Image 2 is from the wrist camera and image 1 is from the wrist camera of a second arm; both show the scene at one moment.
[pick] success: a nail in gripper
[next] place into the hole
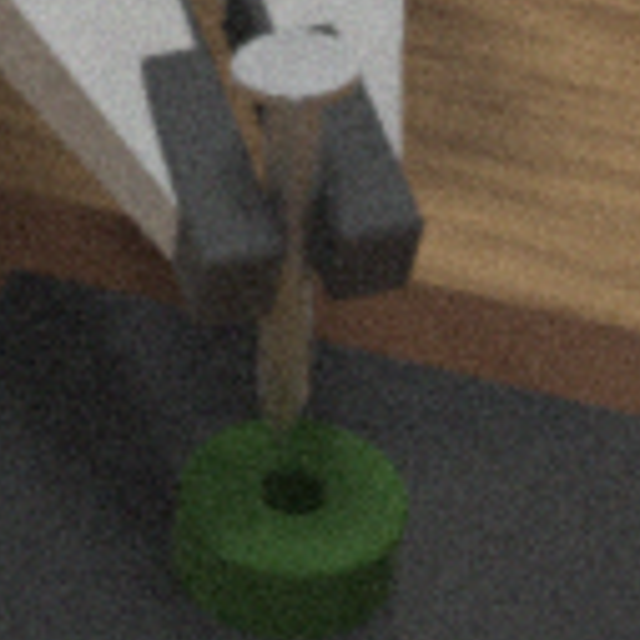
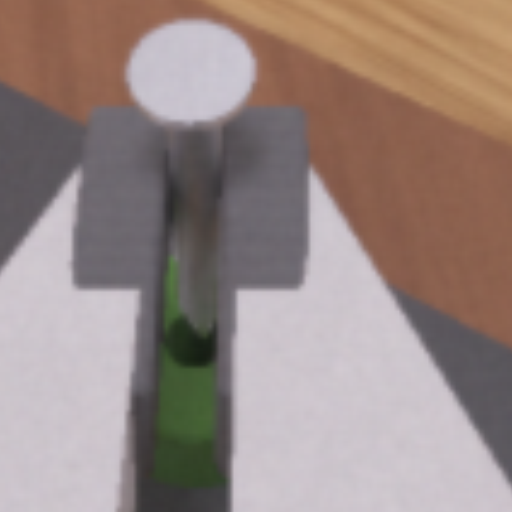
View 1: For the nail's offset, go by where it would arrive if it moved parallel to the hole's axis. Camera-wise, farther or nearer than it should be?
Farther

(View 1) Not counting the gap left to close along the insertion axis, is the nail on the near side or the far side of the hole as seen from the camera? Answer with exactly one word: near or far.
far

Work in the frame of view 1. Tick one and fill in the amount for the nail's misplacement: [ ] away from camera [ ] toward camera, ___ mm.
Away from camera, 1.2 mm

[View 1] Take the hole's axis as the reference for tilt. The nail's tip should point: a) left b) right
a

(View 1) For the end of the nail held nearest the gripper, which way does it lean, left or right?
left

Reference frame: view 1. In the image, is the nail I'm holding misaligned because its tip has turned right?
Yes

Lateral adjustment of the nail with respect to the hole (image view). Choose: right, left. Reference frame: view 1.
Right

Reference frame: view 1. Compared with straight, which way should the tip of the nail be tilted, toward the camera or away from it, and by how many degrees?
Away from the camera, 1.6°

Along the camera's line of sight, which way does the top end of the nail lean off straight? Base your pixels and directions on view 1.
Away from the camera

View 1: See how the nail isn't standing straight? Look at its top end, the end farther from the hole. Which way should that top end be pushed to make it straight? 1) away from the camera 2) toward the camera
2
